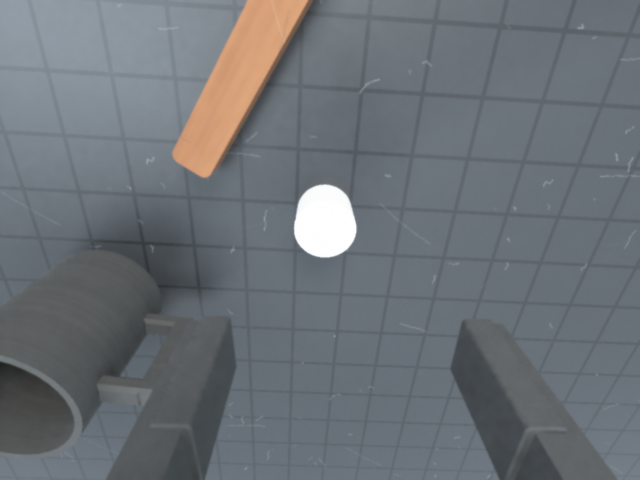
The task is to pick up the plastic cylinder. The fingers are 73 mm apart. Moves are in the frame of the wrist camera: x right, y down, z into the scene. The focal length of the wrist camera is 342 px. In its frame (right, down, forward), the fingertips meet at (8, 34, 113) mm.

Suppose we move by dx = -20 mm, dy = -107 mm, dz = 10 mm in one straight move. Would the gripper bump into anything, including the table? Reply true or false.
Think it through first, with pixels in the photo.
Path of the gripper's tip: (345, 344) to (287, 36)
Height above the table: 107 mm to 51 mm
Nothing is in the way.
Answer: false

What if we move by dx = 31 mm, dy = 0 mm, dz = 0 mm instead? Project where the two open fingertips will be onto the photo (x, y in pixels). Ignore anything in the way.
(328, 342) and (548, 345)

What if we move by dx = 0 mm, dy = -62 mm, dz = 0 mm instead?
(234, 155) and (455, 158)

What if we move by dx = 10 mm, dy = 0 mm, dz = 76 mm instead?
(287, 301) and (419, 302)

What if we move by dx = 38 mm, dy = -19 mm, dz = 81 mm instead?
(336, 267) and (465, 268)

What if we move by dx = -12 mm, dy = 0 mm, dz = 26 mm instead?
(219, 323) and (399, 325)

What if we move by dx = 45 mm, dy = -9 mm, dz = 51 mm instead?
(355, 292) and (507, 294)
